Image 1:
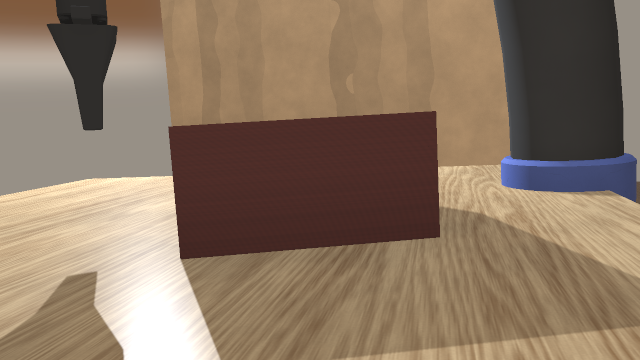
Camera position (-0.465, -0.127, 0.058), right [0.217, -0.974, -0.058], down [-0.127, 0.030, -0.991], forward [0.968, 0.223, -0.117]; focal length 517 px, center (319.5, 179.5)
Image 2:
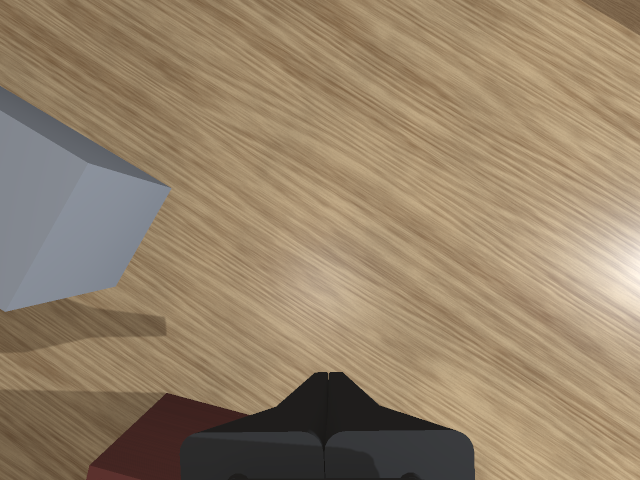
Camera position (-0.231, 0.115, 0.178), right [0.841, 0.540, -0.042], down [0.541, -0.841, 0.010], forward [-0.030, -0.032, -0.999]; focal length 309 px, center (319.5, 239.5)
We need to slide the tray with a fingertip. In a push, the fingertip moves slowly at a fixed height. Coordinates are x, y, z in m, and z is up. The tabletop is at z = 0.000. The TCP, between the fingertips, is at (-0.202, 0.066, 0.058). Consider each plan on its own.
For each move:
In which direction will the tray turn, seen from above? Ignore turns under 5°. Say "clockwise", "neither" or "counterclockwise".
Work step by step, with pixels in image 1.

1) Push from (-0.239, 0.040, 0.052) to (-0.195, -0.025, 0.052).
Center of mass: (299, 182)
Path: (92, 144) to (247, 133)
The line of the push goes through the center of mass.
That leaves almost no lever to turn it.
Answer: neither

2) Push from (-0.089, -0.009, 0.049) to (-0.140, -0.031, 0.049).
Center of mass: (299, 182)
Path: (276, 132) to (286, 133)
The line of the push goes through the center of mass.
That leaves almost no lever to turn it.
Answer: neither

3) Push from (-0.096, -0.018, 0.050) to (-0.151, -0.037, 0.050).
Center of mass: (299, 182)
Path: (285, 130) to (290, 131)
Looking along the push, its line passes 0.001 m right of the center of mass.
That leaves almost no lever to turn it.
Answer: neither
